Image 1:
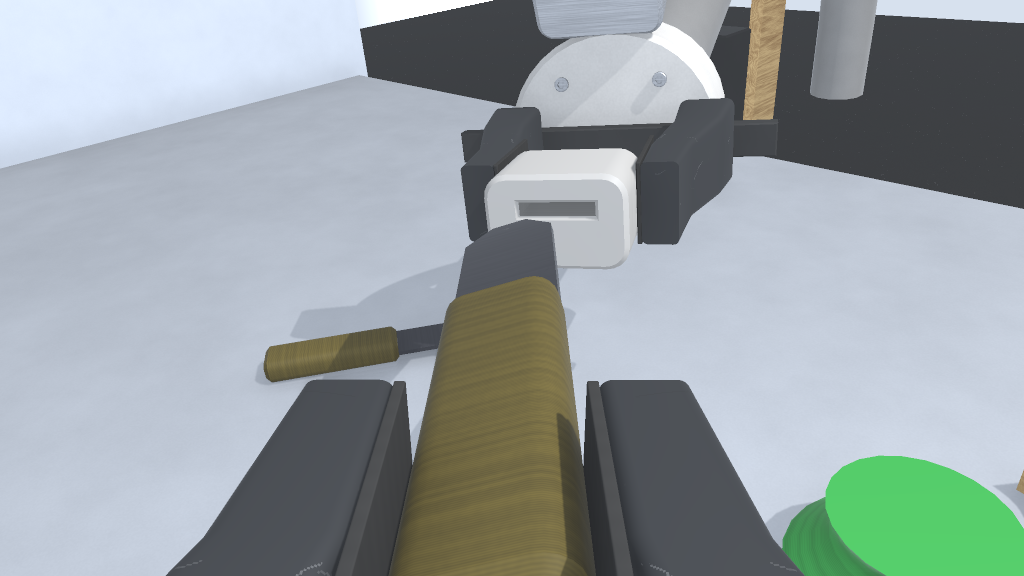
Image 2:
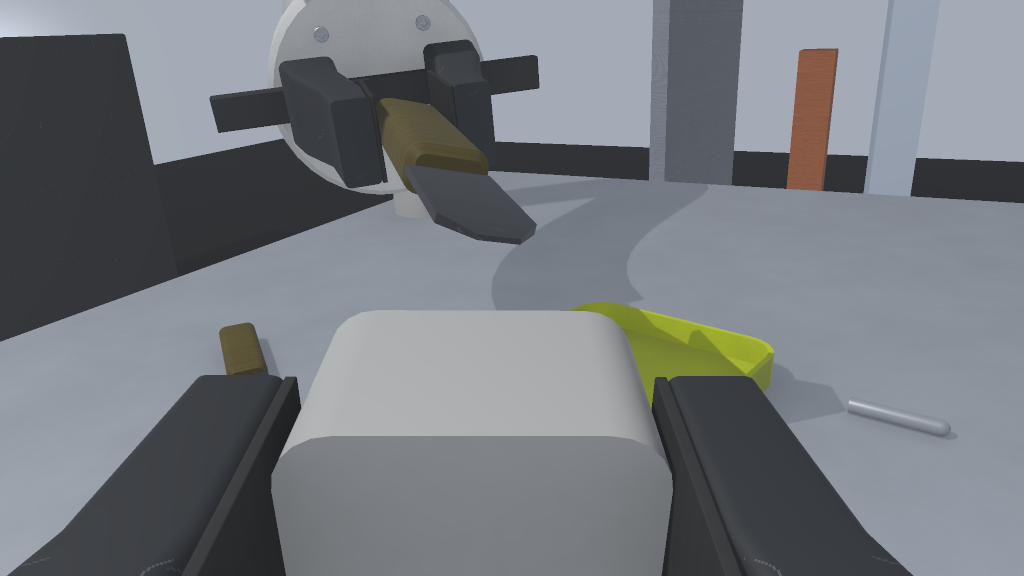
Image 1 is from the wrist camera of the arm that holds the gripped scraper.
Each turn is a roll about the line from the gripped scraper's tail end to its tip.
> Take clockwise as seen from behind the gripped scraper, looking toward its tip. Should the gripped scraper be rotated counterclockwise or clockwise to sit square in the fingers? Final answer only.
Clockwise

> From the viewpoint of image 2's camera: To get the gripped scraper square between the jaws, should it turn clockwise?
No

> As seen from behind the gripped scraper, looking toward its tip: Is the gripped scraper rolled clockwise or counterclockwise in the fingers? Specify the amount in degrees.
Counterclockwise, 17°

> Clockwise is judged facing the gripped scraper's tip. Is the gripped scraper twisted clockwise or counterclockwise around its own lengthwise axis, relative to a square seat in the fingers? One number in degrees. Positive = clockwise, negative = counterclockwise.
17
